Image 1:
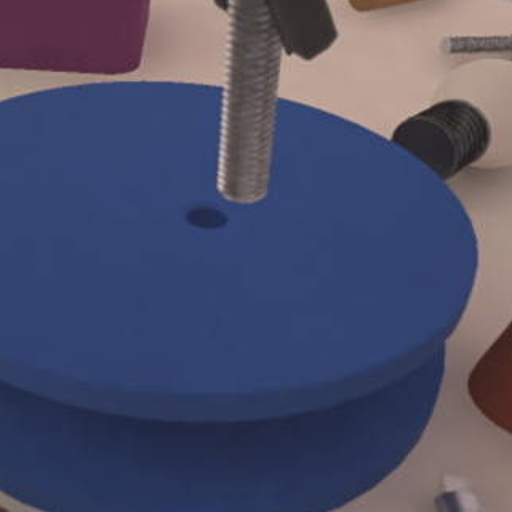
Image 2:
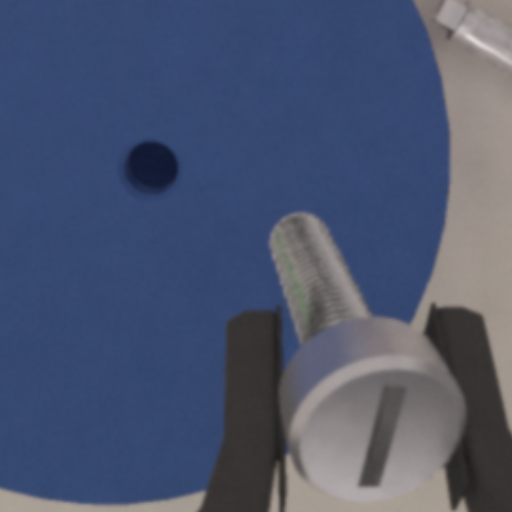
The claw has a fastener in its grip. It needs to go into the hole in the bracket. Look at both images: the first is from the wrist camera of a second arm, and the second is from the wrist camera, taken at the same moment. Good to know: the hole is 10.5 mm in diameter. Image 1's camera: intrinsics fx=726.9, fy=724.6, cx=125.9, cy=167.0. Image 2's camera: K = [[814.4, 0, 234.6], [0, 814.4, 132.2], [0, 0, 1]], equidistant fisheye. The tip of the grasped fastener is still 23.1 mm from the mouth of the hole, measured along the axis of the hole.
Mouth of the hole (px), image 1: (206, 214)
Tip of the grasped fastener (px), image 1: (242, 189)
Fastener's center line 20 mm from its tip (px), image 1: (249, 101)
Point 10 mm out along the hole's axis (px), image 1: (210, 179)
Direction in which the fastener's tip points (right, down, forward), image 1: [0.03, 0.82, 0.57]
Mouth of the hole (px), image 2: (150, 169)
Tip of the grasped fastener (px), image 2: (299, 239)
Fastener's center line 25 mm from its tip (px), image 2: (327, 307)
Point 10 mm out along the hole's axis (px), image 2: (144, 179)
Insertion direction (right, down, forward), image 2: [0.02, -0.15, 0.99]
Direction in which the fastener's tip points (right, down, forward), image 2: [-0.08, -0.25, 0.97]
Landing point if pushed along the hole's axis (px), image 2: (291, 205)
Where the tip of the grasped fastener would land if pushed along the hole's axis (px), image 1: (230, 283)
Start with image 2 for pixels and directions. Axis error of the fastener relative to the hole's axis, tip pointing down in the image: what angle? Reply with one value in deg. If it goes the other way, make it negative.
-6
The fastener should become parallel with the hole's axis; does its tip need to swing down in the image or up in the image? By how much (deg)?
6° down
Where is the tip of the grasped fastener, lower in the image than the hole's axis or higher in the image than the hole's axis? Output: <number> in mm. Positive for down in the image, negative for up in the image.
+7.1
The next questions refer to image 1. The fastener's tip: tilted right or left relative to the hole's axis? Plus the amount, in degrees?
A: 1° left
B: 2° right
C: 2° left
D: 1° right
B
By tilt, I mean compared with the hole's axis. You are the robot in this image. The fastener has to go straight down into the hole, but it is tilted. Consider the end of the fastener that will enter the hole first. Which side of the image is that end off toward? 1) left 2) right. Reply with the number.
2
